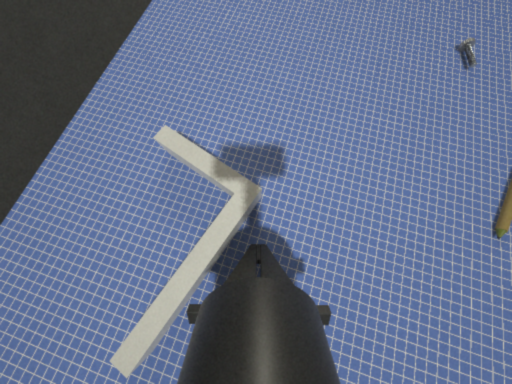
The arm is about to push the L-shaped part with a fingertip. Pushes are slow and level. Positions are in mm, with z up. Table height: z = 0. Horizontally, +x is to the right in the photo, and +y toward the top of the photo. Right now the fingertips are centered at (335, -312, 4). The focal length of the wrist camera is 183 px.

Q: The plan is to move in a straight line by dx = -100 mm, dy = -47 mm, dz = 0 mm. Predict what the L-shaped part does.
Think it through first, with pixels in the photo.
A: The push goes from (258, 245) to (147, 299).
In the photo, it goes mostly left.
The center of mass is at (201, 223). Projected to the push's height, it's at (205, 224).
The push's line passes below the center of mass.
Pushing left, below the center of mass, turns it clockwise.
Answer: It slides, and turns clockwise by about 15° (seen from above).
